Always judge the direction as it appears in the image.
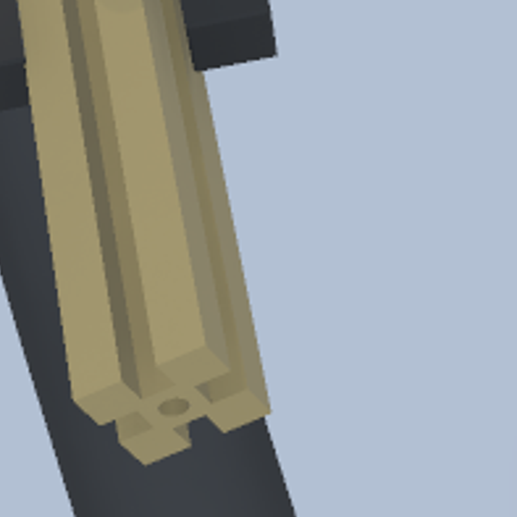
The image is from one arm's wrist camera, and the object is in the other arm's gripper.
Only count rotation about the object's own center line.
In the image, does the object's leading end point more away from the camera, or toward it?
Toward

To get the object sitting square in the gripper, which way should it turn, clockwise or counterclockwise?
Clockwise

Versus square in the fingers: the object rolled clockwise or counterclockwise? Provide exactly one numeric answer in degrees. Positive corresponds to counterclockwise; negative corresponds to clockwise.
20
